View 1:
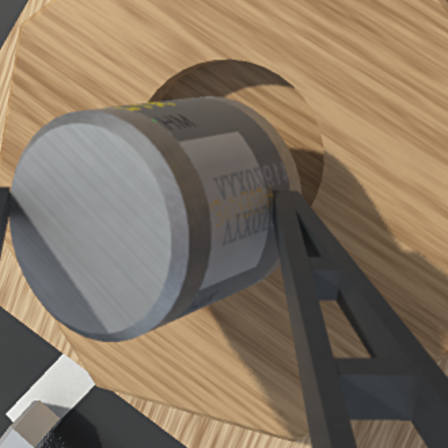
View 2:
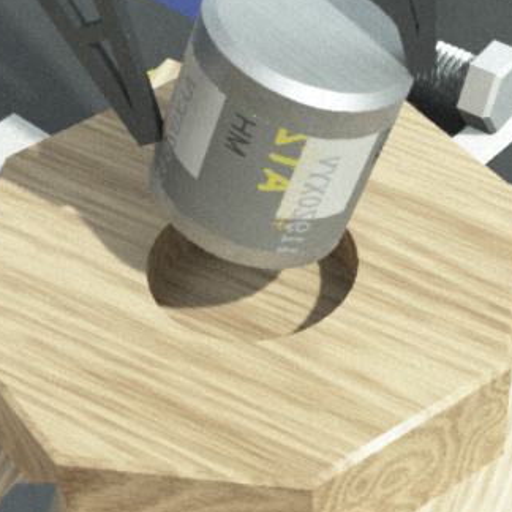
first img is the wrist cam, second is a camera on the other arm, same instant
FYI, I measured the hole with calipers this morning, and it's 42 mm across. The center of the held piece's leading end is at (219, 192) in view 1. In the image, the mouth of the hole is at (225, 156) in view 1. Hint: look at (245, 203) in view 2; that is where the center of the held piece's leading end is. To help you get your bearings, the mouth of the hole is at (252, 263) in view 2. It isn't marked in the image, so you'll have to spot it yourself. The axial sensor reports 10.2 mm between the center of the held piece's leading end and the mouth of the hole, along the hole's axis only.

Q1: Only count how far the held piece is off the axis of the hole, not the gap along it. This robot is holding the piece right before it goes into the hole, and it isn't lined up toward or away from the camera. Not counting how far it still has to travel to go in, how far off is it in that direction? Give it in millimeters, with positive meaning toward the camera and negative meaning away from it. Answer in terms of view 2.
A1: -6 mm
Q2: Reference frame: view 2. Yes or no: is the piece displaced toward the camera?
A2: No
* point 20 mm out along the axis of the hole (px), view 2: (244, 187)
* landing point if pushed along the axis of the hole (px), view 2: (248, 240)
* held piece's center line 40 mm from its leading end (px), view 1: (93, 226)
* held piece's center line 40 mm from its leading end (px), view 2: (310, 37)
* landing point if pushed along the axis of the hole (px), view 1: (228, 185)
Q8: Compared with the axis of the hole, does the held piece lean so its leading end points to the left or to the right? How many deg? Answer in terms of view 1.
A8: right, 21°
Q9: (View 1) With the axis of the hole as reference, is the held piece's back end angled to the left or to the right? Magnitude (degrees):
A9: left, 21°
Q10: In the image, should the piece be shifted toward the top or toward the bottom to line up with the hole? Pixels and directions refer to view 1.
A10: Toward the top
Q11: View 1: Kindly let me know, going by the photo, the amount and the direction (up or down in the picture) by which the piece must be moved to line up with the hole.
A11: Up, 6 mm
